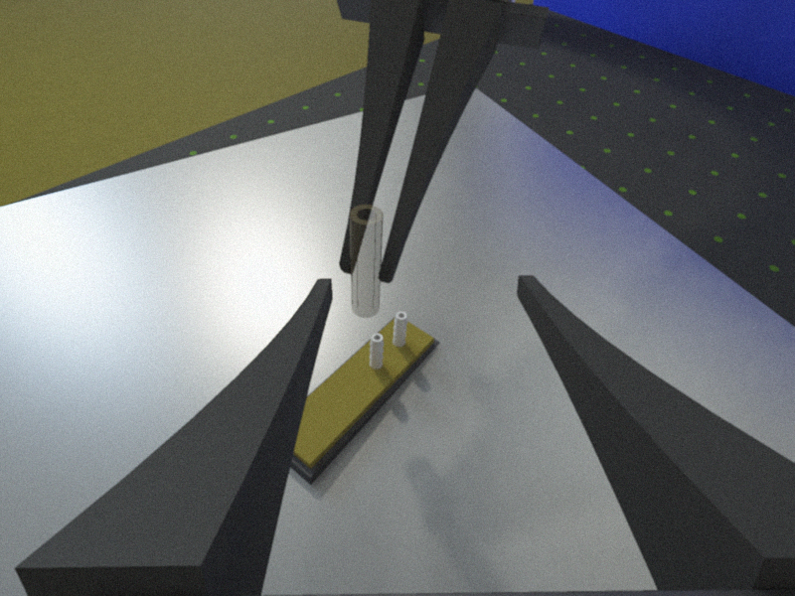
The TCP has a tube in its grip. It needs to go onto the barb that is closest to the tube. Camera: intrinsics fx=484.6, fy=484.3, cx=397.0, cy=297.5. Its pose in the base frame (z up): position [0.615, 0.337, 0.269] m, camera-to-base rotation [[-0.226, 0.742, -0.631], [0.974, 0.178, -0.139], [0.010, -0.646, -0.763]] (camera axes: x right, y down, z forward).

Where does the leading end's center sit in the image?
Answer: (365, 307)
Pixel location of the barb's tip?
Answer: (377, 337)
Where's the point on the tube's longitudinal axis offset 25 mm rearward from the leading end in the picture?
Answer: (365, 266)
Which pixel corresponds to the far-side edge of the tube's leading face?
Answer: (365, 297)
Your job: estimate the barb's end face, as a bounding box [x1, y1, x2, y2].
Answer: [371, 333, 382, 341]
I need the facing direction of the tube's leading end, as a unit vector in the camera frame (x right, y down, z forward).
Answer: [-0.05, 0.69, 0.72]
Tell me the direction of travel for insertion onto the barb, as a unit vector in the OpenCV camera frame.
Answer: [-0.05, 0.69, 0.72]
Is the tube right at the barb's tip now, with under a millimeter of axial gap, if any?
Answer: No
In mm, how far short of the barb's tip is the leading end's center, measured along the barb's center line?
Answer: 24.0 mm
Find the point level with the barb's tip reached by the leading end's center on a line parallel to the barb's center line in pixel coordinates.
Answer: (365, 341)
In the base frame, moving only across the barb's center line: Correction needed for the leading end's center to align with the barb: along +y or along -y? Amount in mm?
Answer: 5.0 mm +y
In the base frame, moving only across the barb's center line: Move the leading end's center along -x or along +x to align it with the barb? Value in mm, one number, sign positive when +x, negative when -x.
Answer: -3.7
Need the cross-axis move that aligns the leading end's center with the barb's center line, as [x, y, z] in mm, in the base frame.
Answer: [-3.7, 5.0, -0.4]
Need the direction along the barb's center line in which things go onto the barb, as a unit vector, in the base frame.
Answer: [0.06, -0.03, -1.00]
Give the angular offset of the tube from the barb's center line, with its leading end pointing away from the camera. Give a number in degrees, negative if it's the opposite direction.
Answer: 0
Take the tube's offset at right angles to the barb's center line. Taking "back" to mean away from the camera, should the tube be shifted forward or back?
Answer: back
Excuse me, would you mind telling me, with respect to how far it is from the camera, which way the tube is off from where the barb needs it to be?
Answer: Too near the camera
